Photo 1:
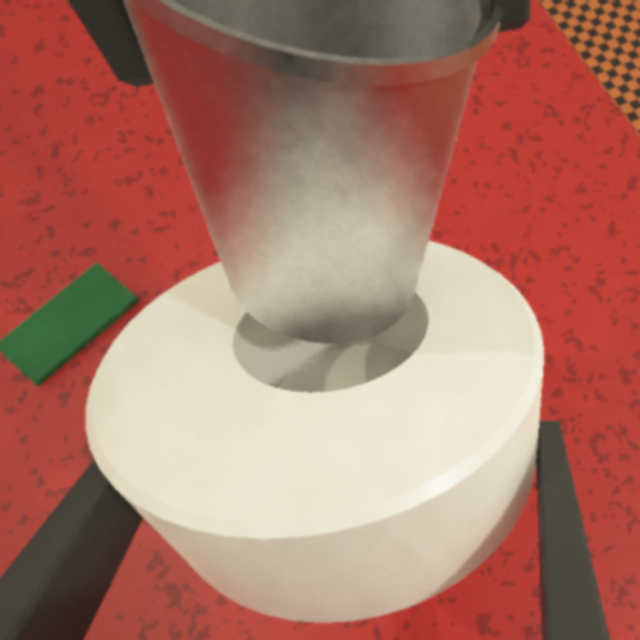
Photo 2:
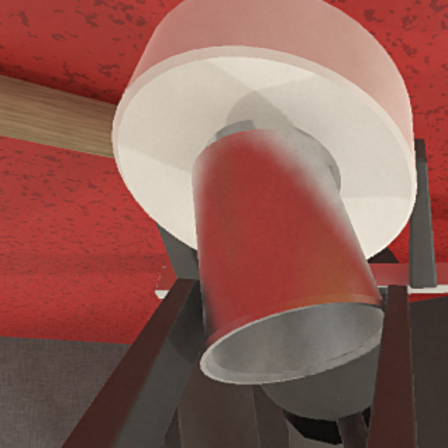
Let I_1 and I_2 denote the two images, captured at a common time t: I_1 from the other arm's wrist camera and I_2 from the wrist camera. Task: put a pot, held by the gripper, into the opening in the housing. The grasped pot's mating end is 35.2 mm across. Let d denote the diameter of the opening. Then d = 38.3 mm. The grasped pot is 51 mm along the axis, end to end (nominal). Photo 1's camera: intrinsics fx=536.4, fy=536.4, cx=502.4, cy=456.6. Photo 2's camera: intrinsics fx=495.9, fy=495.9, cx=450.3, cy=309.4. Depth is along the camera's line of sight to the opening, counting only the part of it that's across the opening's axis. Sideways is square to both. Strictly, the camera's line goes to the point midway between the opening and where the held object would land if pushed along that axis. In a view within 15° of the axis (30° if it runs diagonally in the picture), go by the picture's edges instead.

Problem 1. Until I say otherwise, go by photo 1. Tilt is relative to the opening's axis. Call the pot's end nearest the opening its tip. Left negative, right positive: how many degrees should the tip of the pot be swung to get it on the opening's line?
10°
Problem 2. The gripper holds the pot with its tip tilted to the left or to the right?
The tip is tilted to the left.
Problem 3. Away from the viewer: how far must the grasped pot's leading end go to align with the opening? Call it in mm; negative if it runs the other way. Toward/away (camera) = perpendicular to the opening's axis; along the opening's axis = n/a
-6.6
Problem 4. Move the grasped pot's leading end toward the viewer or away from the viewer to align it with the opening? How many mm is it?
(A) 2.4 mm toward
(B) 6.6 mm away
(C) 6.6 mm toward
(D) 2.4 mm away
C
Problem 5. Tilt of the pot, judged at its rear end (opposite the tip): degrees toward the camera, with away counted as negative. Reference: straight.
16°
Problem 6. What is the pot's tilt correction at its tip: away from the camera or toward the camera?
The tip needs 16° toward the camera.
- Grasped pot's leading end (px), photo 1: (325, 271)
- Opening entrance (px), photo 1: (332, 325)
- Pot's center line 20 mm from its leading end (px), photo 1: (322, 181)
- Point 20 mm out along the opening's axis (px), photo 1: (303, 229)
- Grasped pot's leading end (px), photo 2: (262, 176)
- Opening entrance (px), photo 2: (274, 176)
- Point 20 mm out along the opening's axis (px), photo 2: (266, 226)
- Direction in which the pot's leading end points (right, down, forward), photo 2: [-0.33, -0.88, 0.34]
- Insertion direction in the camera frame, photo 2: [-0.09, -0.82, 0.56]
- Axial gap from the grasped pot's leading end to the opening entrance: 7.9 mm
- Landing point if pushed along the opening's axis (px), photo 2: (266, 158)
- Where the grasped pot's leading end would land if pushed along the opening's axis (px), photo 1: (335, 305)
